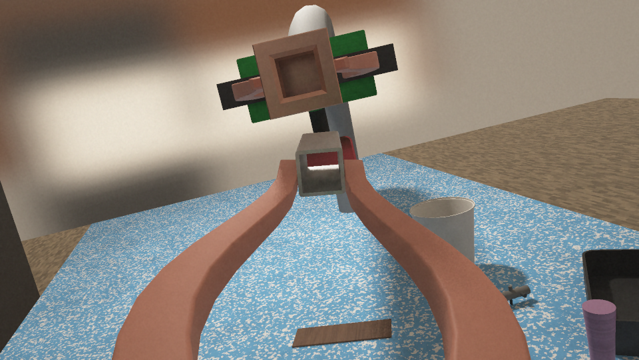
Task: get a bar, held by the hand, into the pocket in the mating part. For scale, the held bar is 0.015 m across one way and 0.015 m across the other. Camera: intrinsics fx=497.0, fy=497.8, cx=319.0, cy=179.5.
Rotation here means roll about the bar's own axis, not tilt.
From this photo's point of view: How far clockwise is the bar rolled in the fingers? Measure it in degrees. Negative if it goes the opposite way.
-5
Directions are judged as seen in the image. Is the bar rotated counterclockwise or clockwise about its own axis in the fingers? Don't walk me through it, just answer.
counterclockwise
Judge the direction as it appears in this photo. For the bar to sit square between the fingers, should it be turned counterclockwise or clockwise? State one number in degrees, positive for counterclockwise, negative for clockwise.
-5
